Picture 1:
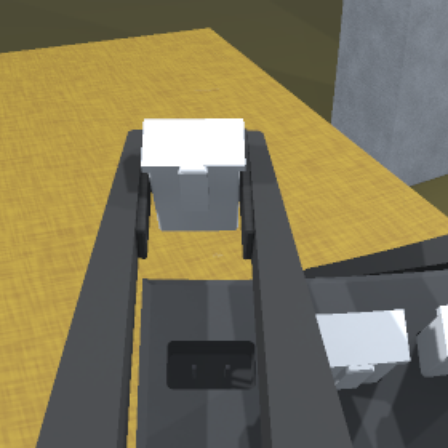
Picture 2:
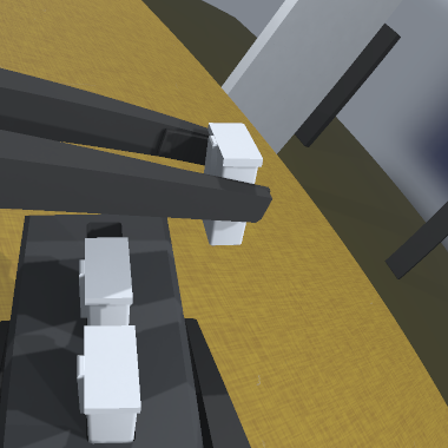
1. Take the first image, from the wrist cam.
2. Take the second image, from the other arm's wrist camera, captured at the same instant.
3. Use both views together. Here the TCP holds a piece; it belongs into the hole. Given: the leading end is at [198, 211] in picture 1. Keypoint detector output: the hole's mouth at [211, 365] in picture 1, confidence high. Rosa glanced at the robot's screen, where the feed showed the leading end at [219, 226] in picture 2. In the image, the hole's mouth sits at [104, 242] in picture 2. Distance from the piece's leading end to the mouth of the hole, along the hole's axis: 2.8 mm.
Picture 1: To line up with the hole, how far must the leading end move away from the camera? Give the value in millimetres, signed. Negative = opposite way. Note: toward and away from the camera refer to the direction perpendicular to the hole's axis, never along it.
-29.8

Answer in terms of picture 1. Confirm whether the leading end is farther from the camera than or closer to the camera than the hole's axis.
farther

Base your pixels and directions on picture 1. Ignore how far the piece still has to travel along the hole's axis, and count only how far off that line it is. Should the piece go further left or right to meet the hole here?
right

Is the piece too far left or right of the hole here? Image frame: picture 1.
left

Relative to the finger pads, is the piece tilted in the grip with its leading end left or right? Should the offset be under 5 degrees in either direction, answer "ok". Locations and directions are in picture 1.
ok

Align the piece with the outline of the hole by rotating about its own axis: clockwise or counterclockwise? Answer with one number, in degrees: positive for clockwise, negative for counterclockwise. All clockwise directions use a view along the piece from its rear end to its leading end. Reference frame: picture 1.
0.2

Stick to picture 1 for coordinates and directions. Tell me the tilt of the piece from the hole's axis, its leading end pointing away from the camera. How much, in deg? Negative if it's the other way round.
0.4

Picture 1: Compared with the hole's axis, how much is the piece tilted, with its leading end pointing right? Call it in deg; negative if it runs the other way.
2.4

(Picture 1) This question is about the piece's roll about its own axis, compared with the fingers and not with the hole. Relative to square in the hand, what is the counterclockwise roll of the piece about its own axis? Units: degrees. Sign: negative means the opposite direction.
0.0
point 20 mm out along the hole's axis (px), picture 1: [214, 336]
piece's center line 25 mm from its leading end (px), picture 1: [193, 144]
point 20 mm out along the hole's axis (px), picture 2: [105, 179]
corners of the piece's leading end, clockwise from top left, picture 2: [198, 209], [229, 208], [241, 245], [209, 246]
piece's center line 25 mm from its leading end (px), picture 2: [234, 143]
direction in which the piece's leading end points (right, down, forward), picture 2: [0.00, 0.77, 0.63]
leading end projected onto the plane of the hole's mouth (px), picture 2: [218, 234]
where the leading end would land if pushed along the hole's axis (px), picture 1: [198, 218]
